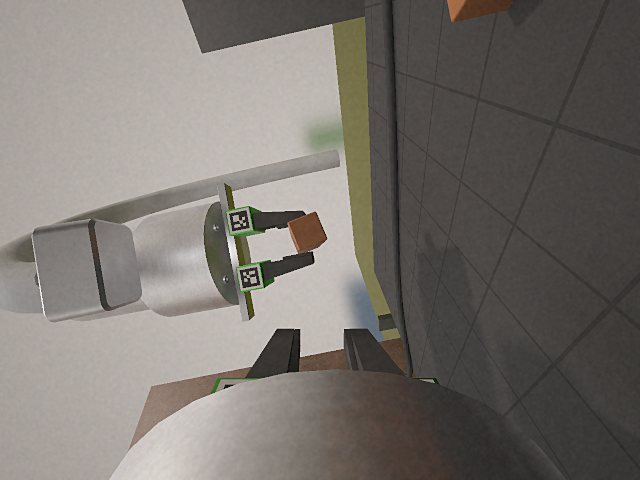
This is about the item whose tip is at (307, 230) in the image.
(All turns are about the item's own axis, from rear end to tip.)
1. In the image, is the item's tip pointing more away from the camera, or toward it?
toward
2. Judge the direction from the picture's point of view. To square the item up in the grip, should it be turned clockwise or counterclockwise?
clockwise
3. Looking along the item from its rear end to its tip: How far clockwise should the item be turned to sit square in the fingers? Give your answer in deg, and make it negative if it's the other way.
-11.6
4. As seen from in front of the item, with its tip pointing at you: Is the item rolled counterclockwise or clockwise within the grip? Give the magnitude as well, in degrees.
11.6° counterclockwise
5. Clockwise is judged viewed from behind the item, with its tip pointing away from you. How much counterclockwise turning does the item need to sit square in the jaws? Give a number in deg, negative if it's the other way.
11.6
